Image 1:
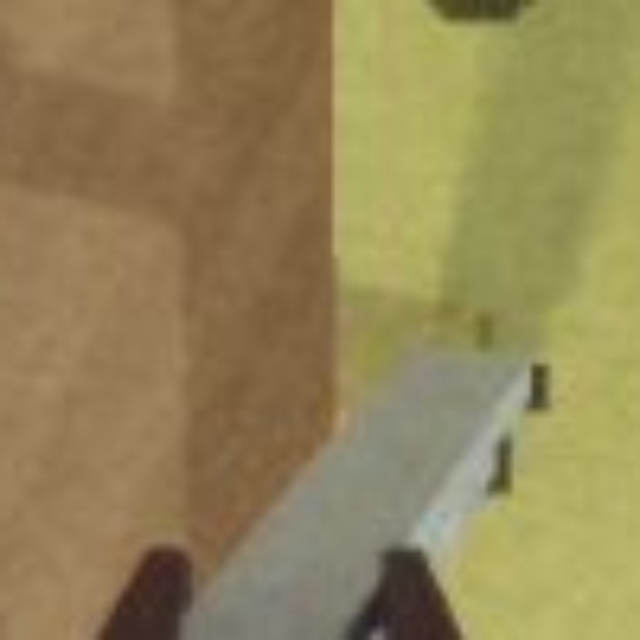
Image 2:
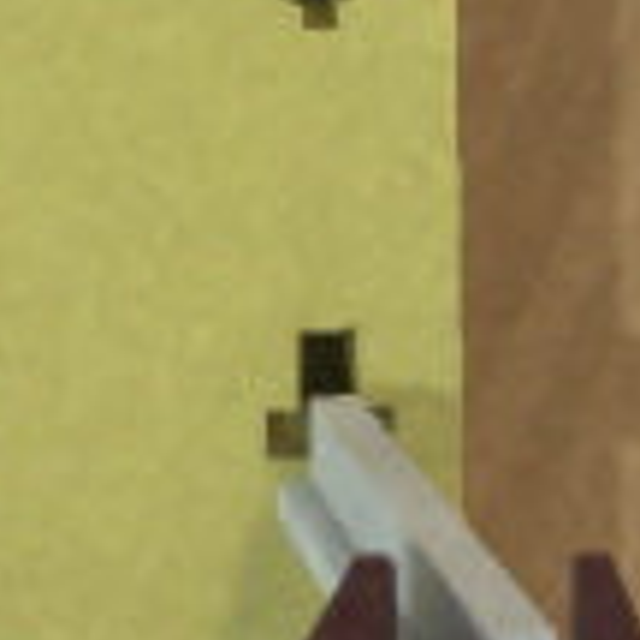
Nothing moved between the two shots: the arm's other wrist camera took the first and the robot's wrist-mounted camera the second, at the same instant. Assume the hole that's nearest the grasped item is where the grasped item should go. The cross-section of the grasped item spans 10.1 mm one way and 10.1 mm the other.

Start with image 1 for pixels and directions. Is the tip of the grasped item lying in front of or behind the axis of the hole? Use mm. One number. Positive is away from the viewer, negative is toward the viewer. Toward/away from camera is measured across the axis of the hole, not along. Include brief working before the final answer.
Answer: Image 1: tip at [470, 409], hole at [477, 426]
Image 2: tip at [335, 453], hole at [329, 393]
Let g be the gap along the axis, d the offset away from image 1's camera, and s the offset to the right in image 1
s ≈ -1.0 mm
In image 1 it looks -1.2 mm out along the axis: 0.4 g + 0.92 d + 0.01 s = -1.2
In image 2 it looks 5.1 mm out along the axis: 0.33 g - 0.86 d - 0.38 s = 5.1
Solving: g = 5.1 mm, d = -3.5 mm
=> -3.5
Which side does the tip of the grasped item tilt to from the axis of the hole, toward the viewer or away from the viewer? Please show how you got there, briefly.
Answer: Tip at [470, 409]
30 mm back along its center line: [349, 580]
If it were straight, that would be at [421, 579]
The difference has a component of 25.5 px away from the viewer
At about 13.56 px/mm, that's 25.5 / 13.56 = 1.9 mm
Its tail end leans asin(1.9 / 30) = 4° that way, so its tip points toward the viewer
=> toward
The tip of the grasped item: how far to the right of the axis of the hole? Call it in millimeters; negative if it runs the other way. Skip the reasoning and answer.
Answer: -1.0
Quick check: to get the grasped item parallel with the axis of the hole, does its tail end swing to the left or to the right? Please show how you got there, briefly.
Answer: Tip at [470, 409]
30 mm back along its center line: [349, 580]
If it were straight, that would be at [421, 579]
The difference has a component of 69.6 px to the left
At about 14.95 px/mm, that's 69.6 / 14.95 = 4.7 mm
Its tail end leans asin(4.7 / 30) = 9° that way, so its tip points to the right
=> right
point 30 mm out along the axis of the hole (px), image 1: [432, 593]
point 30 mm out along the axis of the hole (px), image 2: [355, 524]
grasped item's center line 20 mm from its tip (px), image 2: [395, 535]
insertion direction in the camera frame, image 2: [-0.15, -0.16, 0.98]
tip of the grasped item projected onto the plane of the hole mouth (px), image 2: [331, 433]
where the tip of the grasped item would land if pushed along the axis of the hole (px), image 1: [477, 385]
